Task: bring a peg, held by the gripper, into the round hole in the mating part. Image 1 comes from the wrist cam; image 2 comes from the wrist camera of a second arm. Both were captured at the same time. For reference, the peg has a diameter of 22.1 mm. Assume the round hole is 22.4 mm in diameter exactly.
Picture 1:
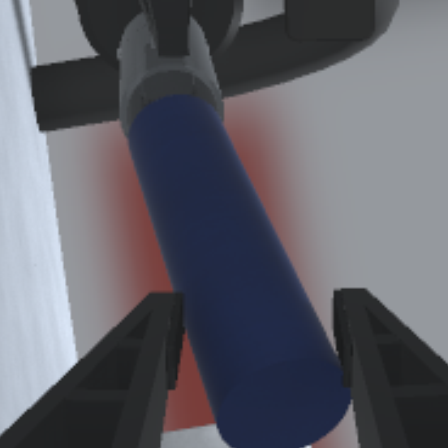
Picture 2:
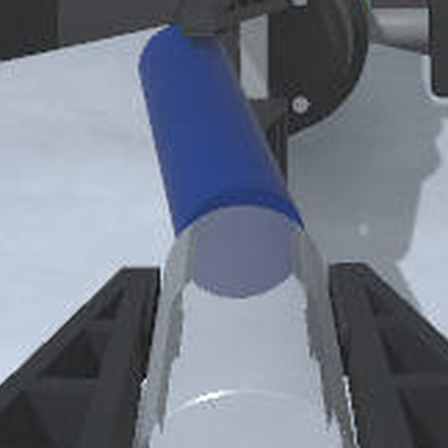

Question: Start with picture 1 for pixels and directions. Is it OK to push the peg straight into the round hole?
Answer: Not yet. Tilt the peg's tail end 7° left and 10° closer to the camera, pivoting on its tip. Then push it straight in.
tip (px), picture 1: (175, 137)
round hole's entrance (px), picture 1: (171, 113)
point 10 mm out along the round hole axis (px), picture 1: (173, 128)
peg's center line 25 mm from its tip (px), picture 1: (199, 196)
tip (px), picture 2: (242, 244)
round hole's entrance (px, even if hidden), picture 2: (244, 280)
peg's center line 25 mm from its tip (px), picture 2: (221, 180)
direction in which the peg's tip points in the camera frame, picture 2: [0.11, 0.31, -0.95]
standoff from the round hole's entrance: 0.0153 m
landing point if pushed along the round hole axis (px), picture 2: (243, 280)
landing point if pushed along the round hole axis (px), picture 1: (172, 114)
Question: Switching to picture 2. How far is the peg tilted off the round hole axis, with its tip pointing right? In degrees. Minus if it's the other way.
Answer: 9
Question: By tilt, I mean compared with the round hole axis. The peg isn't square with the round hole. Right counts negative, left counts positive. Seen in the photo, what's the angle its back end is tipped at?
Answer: 9°
